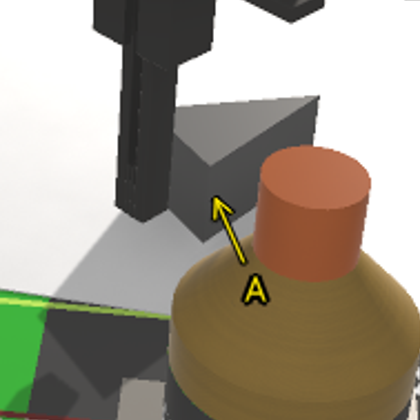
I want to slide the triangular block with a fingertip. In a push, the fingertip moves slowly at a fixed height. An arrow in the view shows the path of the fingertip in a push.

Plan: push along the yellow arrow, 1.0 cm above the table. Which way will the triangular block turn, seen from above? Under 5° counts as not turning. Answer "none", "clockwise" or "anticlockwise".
clockwise
